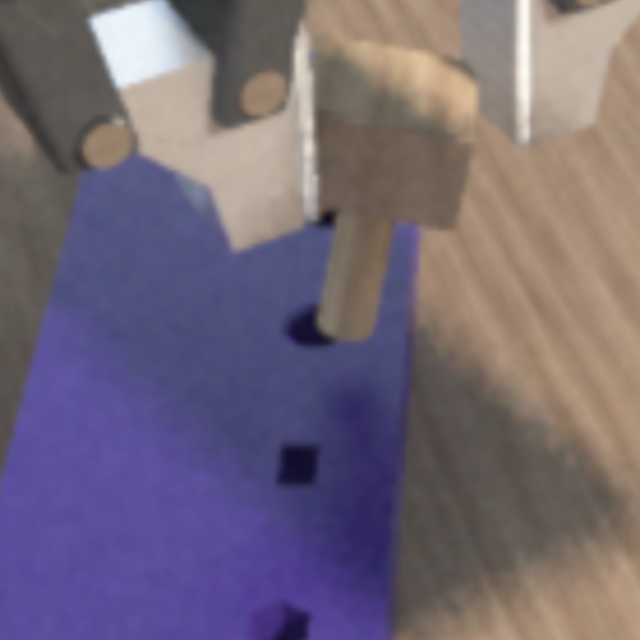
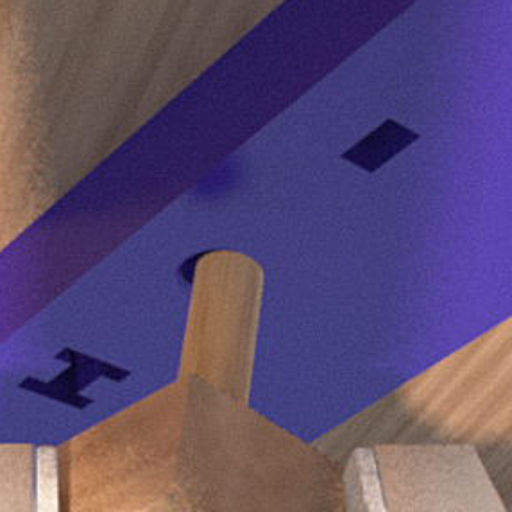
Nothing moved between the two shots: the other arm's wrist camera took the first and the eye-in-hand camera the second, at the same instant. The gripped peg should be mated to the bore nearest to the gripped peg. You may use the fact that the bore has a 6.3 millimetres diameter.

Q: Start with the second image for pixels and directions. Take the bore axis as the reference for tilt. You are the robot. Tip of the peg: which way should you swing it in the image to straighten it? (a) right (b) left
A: b

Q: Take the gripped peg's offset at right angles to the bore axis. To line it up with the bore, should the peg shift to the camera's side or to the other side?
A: the other side

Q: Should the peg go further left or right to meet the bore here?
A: left

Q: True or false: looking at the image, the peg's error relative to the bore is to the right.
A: True

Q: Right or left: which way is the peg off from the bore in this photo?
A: It's off to the right.

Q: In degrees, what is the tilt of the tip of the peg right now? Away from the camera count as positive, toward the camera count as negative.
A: +3°

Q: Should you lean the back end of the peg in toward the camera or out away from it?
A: away

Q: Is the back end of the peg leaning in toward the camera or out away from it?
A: toward
